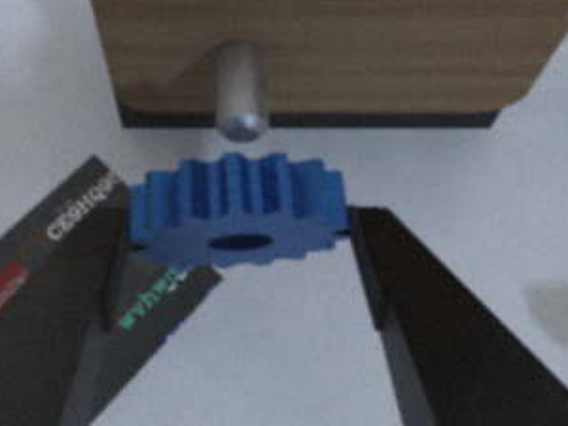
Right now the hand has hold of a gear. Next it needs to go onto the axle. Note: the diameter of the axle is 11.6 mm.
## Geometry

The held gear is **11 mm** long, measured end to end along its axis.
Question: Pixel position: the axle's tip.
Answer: [242, 135]
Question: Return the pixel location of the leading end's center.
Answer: [237, 189]
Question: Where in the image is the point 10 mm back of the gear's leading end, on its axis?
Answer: [240, 236]
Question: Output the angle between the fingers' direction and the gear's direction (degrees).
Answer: 43
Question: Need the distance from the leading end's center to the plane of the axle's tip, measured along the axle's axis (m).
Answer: 0.0099
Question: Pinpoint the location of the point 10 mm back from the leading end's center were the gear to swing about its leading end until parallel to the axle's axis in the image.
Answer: [237, 235]
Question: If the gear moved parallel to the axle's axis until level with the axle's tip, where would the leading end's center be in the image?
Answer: [236, 147]
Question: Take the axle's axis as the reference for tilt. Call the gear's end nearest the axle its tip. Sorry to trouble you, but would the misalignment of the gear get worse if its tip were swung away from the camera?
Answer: No
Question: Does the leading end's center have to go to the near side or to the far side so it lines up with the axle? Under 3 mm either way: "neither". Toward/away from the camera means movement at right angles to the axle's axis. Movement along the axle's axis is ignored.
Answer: near side
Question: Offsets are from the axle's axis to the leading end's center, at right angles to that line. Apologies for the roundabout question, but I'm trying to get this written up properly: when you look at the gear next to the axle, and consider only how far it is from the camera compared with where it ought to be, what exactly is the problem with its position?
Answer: It's too far from the camera
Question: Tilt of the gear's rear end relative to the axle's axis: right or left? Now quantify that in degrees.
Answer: 3° right
